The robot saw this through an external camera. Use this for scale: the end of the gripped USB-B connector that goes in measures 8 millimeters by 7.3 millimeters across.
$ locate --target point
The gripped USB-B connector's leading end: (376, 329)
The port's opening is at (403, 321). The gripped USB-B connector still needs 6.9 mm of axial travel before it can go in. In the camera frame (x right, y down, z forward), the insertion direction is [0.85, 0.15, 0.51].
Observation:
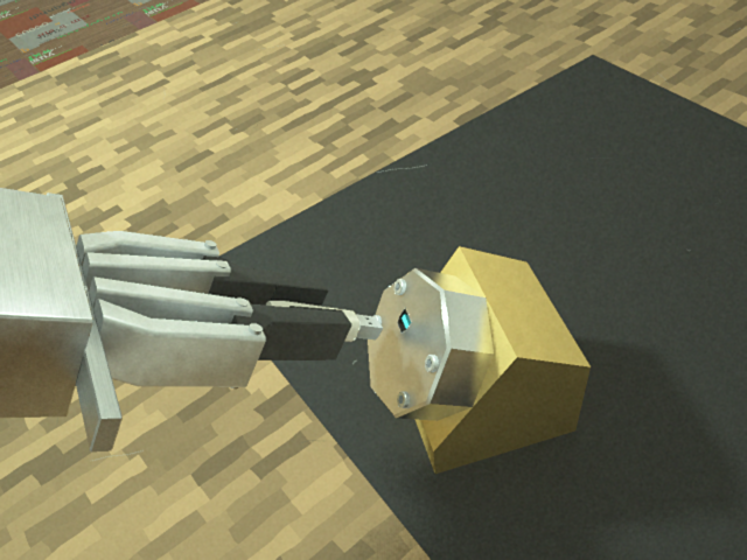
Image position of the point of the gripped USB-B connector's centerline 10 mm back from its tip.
(356, 326)
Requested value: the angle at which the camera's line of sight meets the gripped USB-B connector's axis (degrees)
58 deg
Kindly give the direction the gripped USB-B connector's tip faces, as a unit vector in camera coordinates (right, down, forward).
[0.84, 0.14, 0.53]
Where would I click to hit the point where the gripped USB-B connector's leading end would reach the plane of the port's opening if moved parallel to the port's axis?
(390, 331)
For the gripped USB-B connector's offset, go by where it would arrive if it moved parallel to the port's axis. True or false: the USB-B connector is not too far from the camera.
False
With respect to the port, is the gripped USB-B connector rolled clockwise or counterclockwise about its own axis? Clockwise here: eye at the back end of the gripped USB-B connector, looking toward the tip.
Counterclockwise
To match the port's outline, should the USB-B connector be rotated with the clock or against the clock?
with
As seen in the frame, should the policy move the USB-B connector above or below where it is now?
Above
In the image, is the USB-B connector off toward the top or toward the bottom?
Bottom
